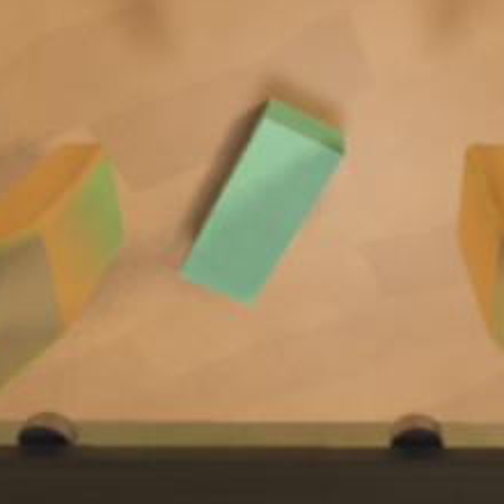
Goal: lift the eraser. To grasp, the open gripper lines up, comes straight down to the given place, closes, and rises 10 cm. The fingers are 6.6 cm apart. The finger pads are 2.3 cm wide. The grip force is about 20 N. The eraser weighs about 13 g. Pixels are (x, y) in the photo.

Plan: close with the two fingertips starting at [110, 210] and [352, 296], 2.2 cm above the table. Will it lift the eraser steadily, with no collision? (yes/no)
no
